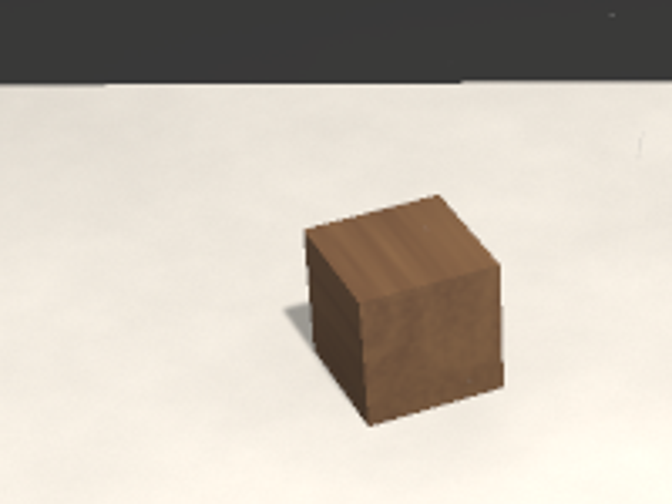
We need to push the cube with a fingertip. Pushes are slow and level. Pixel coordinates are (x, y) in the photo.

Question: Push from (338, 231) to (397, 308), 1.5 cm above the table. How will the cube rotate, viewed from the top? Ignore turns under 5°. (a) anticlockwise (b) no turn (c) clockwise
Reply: b

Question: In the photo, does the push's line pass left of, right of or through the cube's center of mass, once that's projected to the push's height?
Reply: Through it

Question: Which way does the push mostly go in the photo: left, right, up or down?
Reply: down
